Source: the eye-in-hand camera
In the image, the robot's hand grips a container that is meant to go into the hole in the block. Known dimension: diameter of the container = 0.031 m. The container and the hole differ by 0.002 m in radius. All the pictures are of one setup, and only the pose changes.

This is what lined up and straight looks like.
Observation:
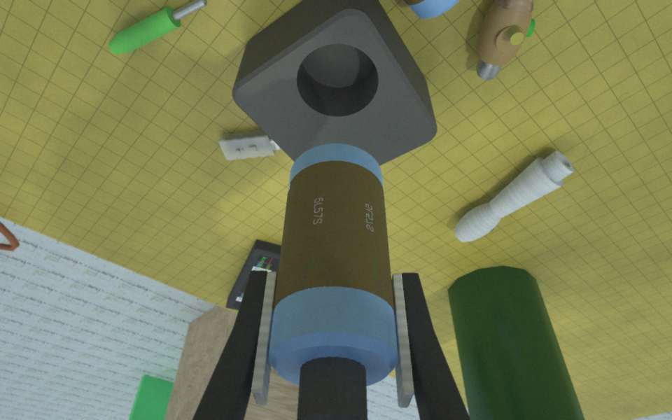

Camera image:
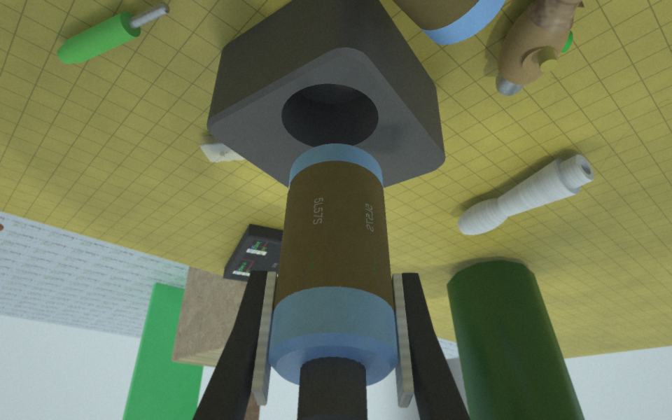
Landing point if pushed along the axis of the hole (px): (337, 123)

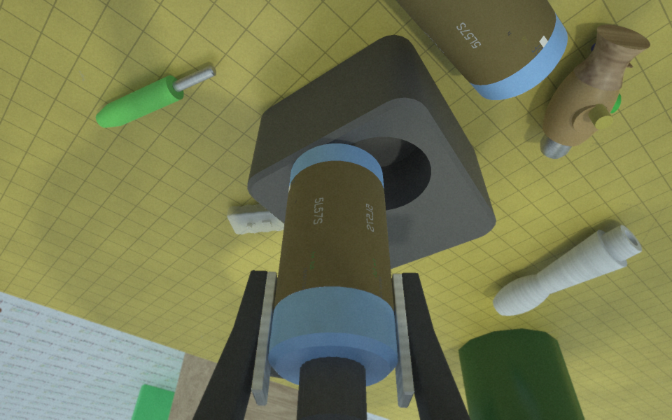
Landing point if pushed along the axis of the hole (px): (336, 173)

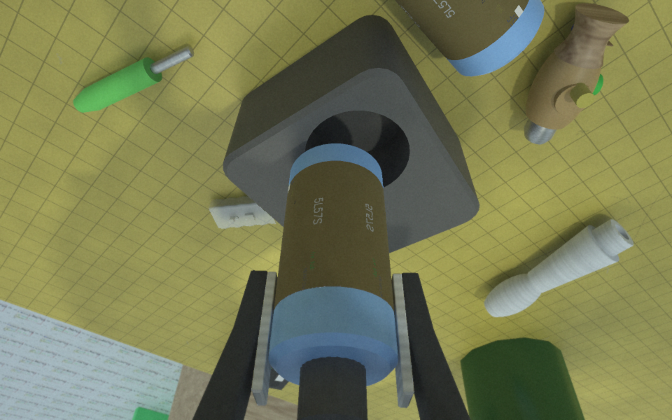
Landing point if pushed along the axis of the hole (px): (336, 168)

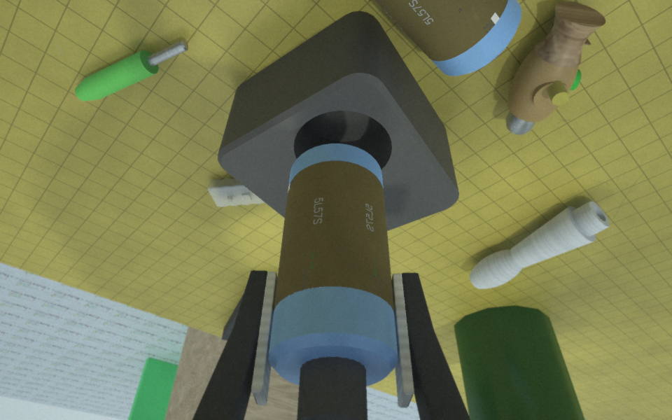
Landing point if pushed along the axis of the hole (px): (336, 150)

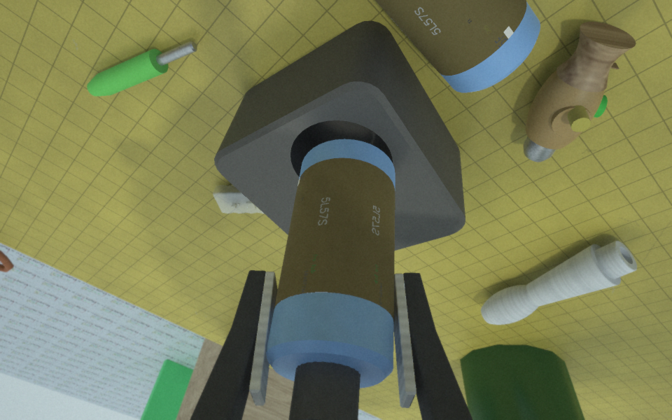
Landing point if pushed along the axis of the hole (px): (349, 162)

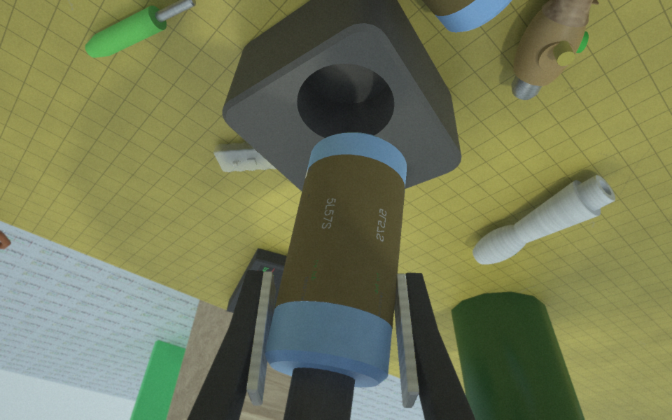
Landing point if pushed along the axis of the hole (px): (360, 107)

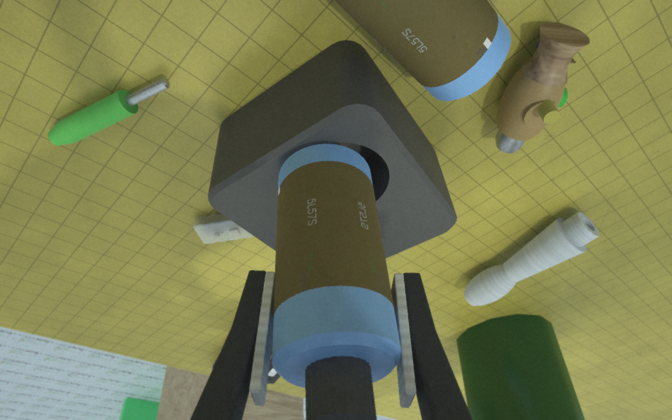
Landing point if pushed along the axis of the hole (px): (324, 175)
